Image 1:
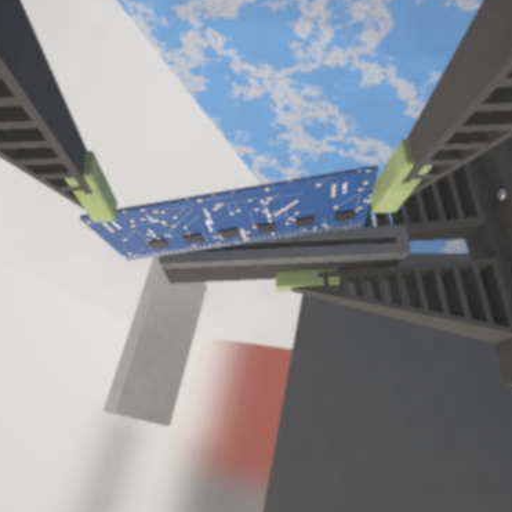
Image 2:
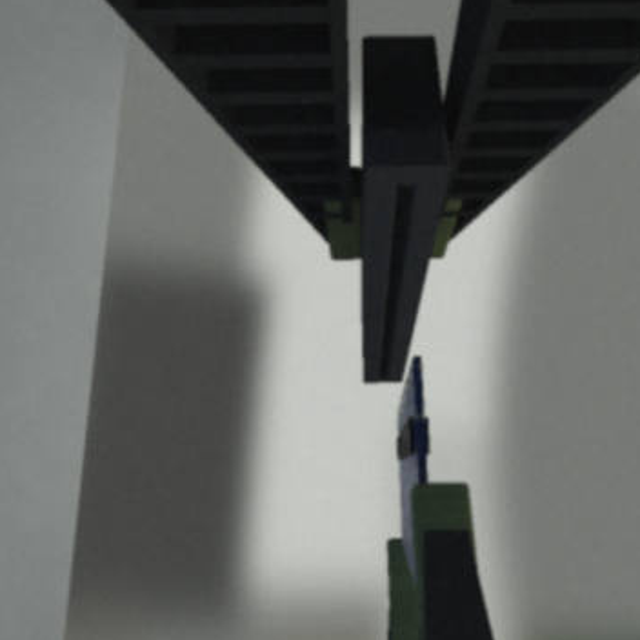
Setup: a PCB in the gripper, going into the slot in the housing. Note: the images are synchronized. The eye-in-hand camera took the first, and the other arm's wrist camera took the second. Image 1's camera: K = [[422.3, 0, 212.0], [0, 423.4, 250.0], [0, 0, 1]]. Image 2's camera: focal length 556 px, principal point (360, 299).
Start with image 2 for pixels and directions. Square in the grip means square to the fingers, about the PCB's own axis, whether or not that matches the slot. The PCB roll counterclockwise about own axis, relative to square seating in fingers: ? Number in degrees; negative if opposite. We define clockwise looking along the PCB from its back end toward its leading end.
+2.2
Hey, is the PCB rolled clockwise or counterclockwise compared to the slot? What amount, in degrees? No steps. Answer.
Counterclockwise, 2.2°
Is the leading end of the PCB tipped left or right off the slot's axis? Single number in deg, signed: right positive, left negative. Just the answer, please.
+0.9
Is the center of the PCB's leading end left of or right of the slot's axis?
Right
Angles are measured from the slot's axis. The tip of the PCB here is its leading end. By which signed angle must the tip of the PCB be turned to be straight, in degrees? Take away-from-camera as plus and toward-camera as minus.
+9.0°
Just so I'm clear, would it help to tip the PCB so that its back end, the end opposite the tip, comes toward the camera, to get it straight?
Yes
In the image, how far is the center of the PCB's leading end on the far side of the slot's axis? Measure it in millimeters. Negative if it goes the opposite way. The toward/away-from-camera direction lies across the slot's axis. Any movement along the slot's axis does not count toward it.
+19
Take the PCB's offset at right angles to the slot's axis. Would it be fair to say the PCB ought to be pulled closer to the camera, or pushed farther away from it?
pulled
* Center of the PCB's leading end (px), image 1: (239, 242)
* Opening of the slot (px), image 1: (282, 244)
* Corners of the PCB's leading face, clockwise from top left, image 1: (133, 256), (356, 223), (357, 227), (133, 260)
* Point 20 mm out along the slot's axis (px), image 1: (286, 224)
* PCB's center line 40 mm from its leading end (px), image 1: (219, 194)
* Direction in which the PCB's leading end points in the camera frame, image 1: [0.22, 0.37, 0.90]
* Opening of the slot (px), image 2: (390, 314)
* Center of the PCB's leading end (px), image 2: (405, 391)
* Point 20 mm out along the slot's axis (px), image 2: (394, 397)
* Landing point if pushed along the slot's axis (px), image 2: (402, 343)
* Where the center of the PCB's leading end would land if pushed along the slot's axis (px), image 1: (239, 254)
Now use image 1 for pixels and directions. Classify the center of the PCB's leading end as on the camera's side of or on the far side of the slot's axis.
Camera's side
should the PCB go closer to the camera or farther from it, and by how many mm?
farther from the camera, 7 mm
